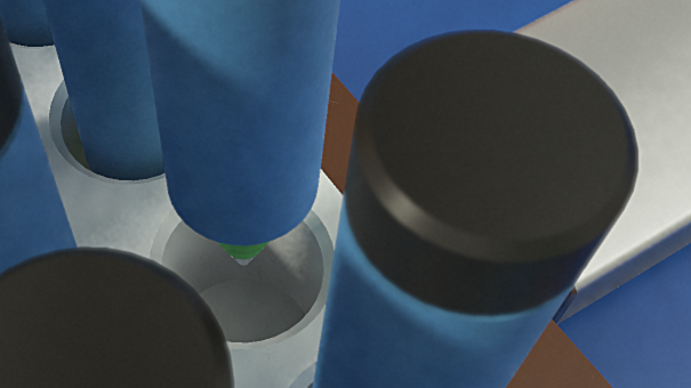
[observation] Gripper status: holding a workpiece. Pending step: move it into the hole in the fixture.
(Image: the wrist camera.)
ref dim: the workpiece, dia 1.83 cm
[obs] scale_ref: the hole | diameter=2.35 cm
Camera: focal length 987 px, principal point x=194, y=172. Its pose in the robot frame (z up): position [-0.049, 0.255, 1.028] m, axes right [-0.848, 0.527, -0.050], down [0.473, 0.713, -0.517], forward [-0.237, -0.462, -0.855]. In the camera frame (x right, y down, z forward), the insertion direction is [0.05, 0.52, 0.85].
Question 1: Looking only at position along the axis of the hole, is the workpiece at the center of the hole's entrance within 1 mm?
no
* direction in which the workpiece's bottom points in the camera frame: [0.05, 0.52, 0.85]
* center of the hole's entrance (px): x=241, y=261
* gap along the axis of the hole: 3.5 mm
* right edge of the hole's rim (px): x=324, y=260
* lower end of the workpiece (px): x=243, y=259

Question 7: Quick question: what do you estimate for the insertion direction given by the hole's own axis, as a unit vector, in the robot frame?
[0.00, 0.00, -1.00]
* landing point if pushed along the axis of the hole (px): x=243, y=270

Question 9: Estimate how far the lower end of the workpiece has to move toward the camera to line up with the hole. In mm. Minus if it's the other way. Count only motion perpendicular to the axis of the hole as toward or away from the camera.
-1.4

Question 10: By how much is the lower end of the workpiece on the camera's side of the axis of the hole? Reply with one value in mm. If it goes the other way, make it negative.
+1.4
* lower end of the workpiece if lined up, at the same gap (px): x=241, y=250
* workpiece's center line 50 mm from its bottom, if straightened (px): x=240, y=30

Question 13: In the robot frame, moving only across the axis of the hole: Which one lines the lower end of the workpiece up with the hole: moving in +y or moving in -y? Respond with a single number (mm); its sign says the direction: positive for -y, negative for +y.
+1.3

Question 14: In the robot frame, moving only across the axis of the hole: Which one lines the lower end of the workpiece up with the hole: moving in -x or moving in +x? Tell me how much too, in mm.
-x, 0.6 mm
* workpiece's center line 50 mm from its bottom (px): x=240, y=30
